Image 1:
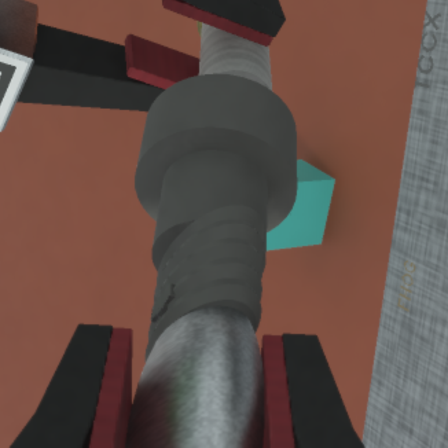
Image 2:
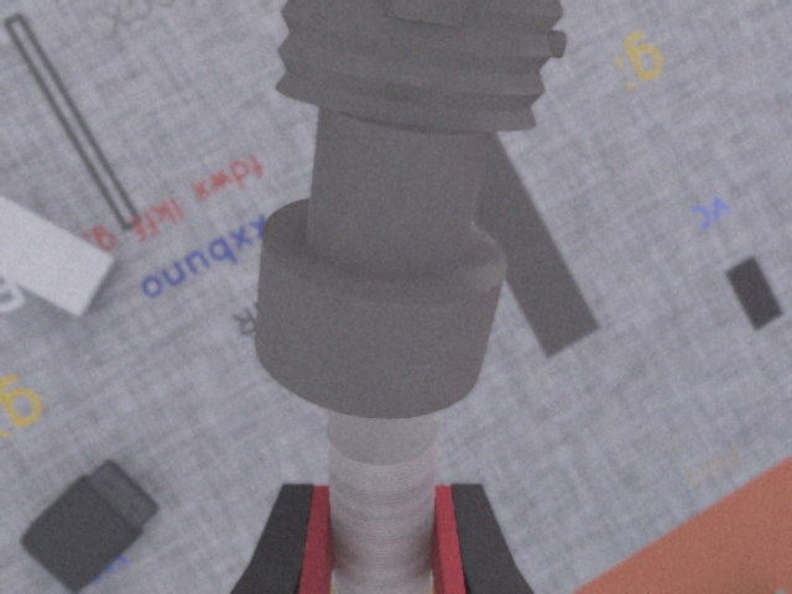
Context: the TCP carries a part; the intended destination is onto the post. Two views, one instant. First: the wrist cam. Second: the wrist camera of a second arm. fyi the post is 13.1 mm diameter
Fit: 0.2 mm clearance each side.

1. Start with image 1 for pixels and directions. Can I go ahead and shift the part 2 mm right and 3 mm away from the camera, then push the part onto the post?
Not yet. Swing the part's rear end 3° right and 7° toward the camera, pivoting on its leading end. Then make that move, and push it straight on.

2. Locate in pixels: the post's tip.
(235, 103)

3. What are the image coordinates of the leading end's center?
(220, 133)

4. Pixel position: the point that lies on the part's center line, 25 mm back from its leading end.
(208, 253)

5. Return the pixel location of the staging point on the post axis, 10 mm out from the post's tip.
(235, 135)

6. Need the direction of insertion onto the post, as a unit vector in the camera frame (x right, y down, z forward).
[0.04, -0.55, 0.84]

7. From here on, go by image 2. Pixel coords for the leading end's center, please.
(368, 348)

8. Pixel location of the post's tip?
(382, 426)

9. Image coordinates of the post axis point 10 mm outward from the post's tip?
(382, 356)

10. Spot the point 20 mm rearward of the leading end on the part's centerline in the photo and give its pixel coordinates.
(397, 169)

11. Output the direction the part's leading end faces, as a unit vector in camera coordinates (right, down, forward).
[-0.14, 0.86, 0.49]

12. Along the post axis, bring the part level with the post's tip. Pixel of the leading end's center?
(369, 446)

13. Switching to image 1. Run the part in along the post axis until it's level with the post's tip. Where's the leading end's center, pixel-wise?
(221, 89)

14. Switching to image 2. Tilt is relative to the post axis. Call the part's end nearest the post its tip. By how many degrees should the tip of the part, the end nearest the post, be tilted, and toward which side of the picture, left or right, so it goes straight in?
8° to the right

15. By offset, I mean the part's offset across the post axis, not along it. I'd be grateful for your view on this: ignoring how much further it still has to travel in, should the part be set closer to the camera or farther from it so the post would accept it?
farther
